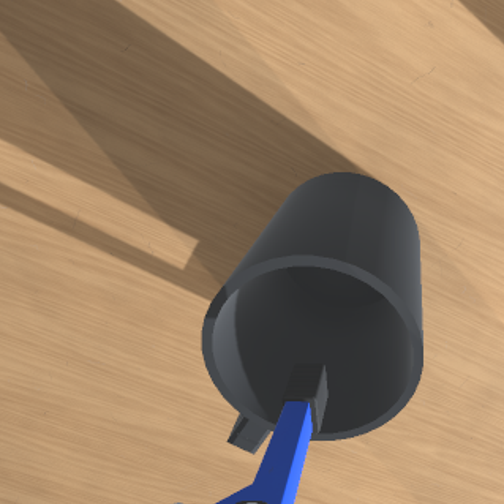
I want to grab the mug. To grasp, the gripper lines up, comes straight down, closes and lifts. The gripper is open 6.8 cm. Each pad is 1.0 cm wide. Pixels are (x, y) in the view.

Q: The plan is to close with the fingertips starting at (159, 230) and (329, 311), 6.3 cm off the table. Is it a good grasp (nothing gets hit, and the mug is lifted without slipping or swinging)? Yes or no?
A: Yes
